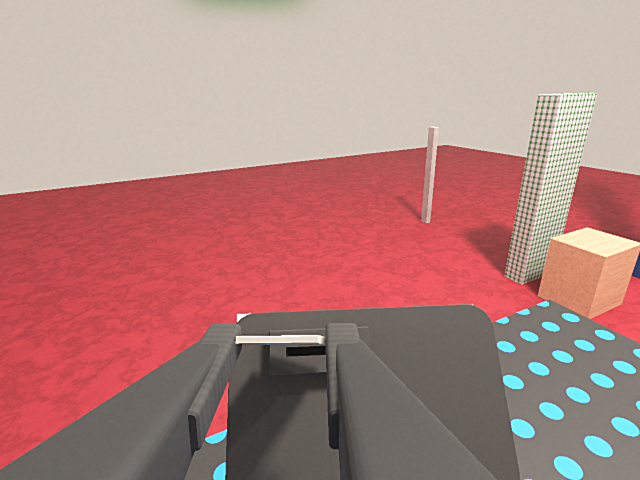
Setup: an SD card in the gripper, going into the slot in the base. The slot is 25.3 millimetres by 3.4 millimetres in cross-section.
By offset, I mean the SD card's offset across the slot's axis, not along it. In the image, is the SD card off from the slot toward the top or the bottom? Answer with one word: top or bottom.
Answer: top
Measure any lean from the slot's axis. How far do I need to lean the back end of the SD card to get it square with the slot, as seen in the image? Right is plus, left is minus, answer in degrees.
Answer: 9°
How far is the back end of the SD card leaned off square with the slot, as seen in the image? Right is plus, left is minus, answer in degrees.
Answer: -9°
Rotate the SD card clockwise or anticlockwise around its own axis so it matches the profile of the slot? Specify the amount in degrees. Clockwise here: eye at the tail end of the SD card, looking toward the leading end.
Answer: Anticlockwise, 2 deg
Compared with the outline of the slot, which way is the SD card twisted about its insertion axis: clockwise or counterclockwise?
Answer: It's twisted clockwise.
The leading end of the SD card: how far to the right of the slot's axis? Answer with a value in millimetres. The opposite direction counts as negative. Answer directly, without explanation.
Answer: -7
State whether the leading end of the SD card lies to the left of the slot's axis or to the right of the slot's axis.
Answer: Left
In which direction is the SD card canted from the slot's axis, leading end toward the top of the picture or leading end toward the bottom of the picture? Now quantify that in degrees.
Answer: Up, 1 deg
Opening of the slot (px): (319, 350)
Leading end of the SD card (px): (300, 341)
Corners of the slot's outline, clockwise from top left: (285, 347), (353, 344), (353, 353), (285, 356)
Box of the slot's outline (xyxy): [285, 344, 353, 356]
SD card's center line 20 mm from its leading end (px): (286, 340)
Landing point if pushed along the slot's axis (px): (301, 341)
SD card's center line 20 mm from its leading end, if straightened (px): (297, 339)
